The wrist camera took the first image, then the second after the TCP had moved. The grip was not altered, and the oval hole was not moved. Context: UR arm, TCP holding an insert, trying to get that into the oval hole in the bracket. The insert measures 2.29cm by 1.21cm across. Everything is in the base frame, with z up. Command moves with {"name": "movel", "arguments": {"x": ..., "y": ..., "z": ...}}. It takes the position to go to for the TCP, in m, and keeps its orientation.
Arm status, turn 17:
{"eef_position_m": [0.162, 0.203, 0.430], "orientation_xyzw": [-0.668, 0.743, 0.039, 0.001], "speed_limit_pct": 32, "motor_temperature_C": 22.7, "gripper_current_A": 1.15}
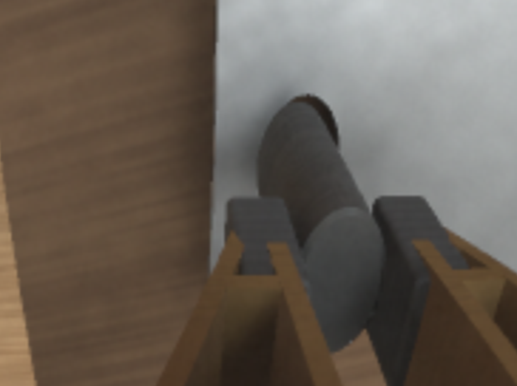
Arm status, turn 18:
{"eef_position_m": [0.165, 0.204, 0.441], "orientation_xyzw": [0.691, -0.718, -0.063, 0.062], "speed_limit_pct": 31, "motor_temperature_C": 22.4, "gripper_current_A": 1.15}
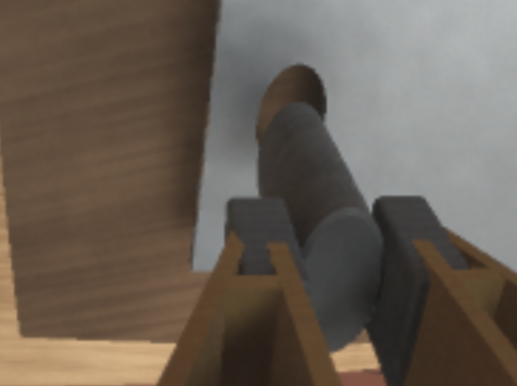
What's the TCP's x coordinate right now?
0.165 m
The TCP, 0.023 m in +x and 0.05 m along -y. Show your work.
Now at [0.165, 0.204, 0.441]
Move by [0.023, -0.050, 0.000]
x: 0.165 + 0.023 = 0.188
y: 0.204 - 0.050 = 0.154
z: 0.441 + 0.000 = 0.441
Final answer: {"name": "movel", "arguments": {"x": 0.188, "y": 0.154, "z": 0.441}}
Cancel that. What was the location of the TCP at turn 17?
[0.162, 0.203, 0.430]
